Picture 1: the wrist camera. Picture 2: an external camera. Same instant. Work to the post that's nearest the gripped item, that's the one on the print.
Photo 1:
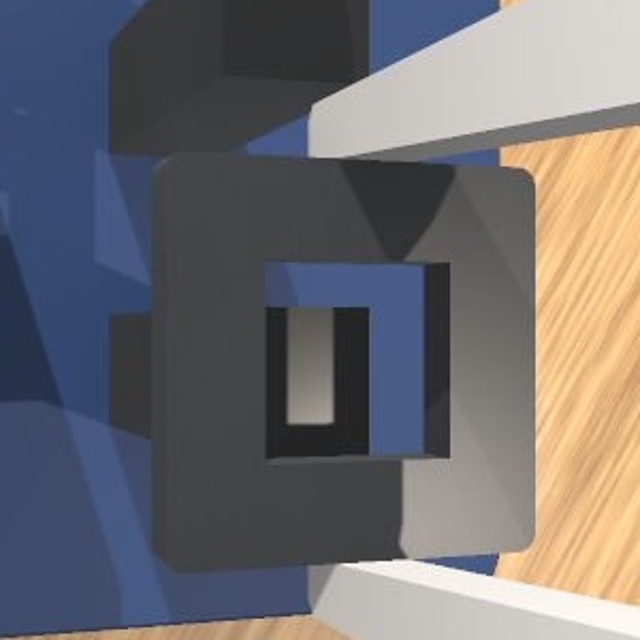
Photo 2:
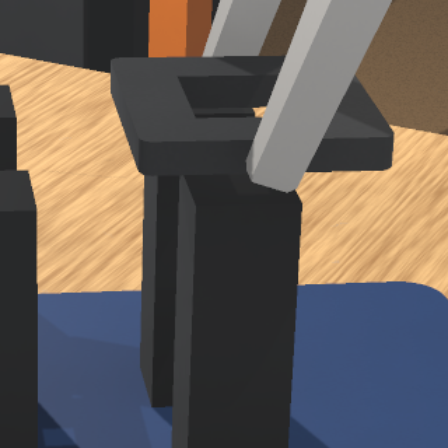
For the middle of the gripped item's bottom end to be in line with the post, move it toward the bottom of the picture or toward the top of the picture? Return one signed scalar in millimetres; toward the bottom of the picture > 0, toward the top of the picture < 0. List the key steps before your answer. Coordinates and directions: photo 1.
Leading end at (337, 359), post at (297, 384)
Gap along the axis ≈ 8.9 mm
Pushed straight on, it lands at (306, 358)
Its miss has a component of 27.4 px toward the top of the picture
Scale that way ≈ 8.72 px/mm
Offset = 27.4 / 8.72 = 3.1 mm
=> 3.1
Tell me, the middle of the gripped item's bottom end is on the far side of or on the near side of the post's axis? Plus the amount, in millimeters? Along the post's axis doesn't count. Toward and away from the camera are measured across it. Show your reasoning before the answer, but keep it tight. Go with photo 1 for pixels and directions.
Photo 1: leading end at (337, 359), post at (297, 384)
Photo 2: leading end at (245, 128), post at (240, 184)
Let g be the gap along the axis, d the offset away from photo 1's camera, and s the offset downward in photo 1
s ≈ -3.1 mm
In photo 1 it looks 4.0 mm out along the axis: 0.37 g + 0.93 d + 0.03 s = 4.0
In photo 2 it looks 9.4 mm out along the axis: 0.93 g + 0.04 d - 0.37 s = 9.4
Solving: g = 8.8 mm, d = 0.9 mm
=> Far side, 0.9 mm
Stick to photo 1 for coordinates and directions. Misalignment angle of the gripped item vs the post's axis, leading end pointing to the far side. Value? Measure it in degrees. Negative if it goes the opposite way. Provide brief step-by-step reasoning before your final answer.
Leading end at (337, 359)
10 mm back along its center line: (377, 361)
If it were straight, that would be at (377, 361)
The difference has a component of 0.0 px to the near side
At about 9.18 px/mm, that's 0.0 / 9.18 = 0.0 mm
Its tail end leans asin(0.0 / 10) = 0° that way
=> 0
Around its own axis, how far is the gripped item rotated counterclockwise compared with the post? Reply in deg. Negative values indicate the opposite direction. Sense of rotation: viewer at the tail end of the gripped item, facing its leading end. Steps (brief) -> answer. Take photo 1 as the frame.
Across its leading end, its midline runs from (337, 167) to (337, 552)
Matched to the post, that would run from (337, 167) to (337, 552)
So it's rolled about 0°
=> 0
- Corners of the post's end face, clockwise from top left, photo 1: (222, 306), (368, 307), (368, 460), (222, 465)
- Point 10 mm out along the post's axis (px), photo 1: (331, 388)
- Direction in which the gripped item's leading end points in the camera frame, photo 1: [-0.30, 0.00, 0.95]
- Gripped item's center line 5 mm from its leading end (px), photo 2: (247, 100)
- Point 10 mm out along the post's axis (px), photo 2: (242, 128)
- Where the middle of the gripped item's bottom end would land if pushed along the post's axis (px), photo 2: (243, 177)
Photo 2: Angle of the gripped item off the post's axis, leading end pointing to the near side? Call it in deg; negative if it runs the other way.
0
